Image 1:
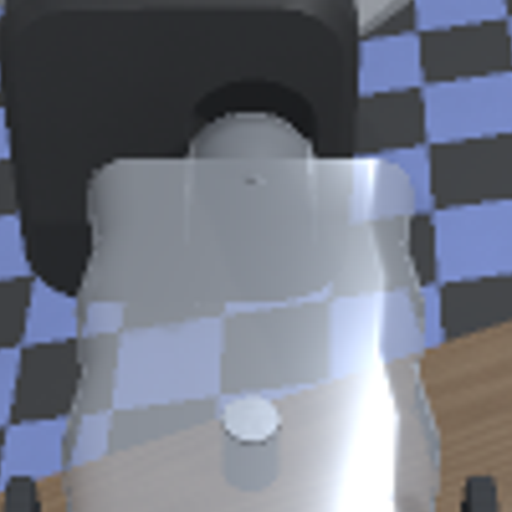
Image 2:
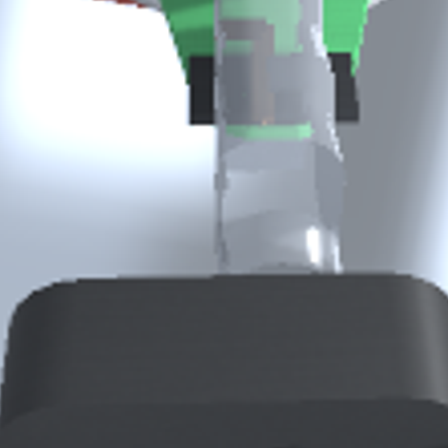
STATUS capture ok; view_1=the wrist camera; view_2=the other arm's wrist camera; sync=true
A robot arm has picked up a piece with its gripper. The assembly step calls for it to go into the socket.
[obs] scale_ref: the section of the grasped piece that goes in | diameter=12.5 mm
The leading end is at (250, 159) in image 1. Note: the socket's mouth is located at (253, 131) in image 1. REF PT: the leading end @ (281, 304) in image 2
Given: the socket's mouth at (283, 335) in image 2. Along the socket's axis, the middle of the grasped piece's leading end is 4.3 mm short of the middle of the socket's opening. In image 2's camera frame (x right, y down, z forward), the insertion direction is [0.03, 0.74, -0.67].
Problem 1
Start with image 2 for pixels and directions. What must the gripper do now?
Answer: It's lined up and straight, so slide it straight in.
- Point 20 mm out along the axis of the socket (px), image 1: (253, 272)
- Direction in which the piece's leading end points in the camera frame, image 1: [-0.03, -0.74, 0.67]
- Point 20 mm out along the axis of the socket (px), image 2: (275, 195)
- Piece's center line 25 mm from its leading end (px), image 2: (271, 142)
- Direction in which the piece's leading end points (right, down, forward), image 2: [0.03, 0.74, -0.67]
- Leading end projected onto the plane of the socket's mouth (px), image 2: (282, 337)
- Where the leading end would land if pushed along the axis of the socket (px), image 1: (250, 131)
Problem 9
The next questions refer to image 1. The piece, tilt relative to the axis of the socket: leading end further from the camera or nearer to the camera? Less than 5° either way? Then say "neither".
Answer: neither
